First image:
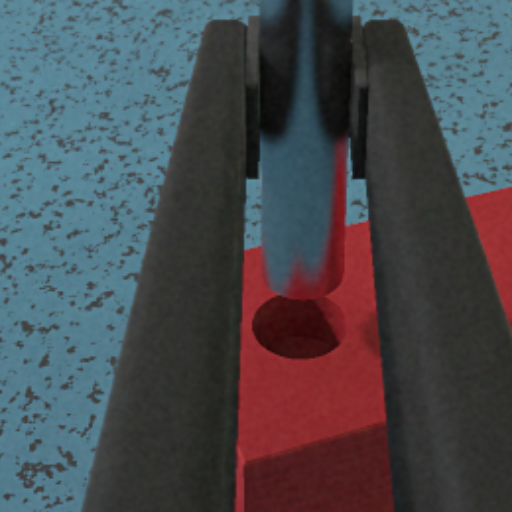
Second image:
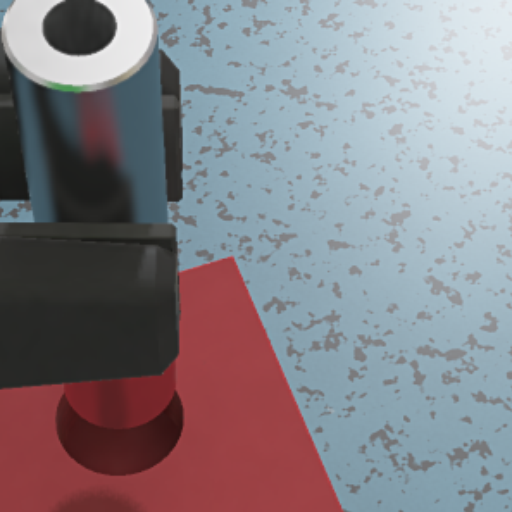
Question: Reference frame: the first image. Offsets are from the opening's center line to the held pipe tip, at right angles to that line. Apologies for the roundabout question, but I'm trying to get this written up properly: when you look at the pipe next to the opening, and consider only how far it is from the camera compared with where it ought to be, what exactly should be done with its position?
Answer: Move it closer to the camera
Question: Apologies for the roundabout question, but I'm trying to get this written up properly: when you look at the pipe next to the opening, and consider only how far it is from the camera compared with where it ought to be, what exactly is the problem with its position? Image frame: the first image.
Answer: It's too far from the camera
